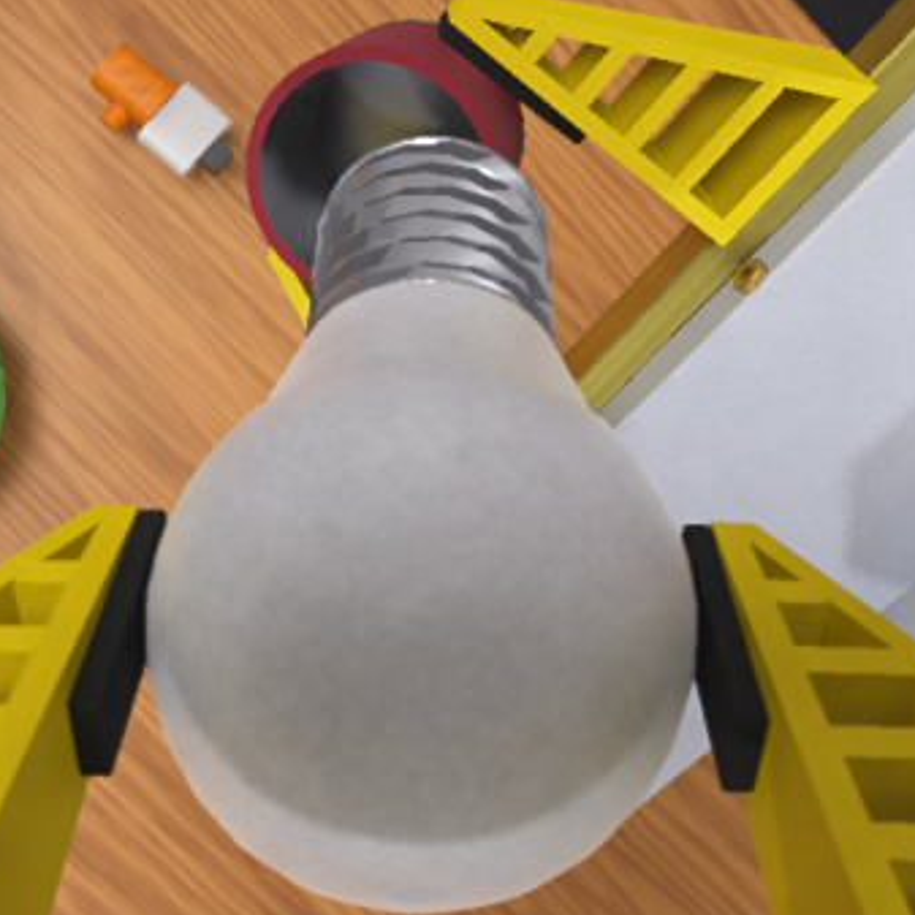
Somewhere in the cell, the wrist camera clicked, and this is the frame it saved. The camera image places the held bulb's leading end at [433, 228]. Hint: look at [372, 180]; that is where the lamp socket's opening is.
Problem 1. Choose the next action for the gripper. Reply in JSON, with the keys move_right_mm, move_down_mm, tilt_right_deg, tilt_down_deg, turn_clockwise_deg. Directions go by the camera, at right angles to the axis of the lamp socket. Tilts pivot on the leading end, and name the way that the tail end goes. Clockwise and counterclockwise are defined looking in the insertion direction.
{"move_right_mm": -8.0, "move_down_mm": -4.1, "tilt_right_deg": -7, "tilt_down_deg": -21, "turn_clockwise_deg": 0}
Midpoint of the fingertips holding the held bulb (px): [424, 548]
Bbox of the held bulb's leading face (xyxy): [330, 138, 537, 308]
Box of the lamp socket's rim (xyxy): [259, 60, 487, 292]
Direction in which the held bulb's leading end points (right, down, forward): [0.01, -0.69, 0.72]
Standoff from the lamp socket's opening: 5 mm
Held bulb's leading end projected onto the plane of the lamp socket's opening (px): [440, 218]
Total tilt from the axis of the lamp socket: 22.0°
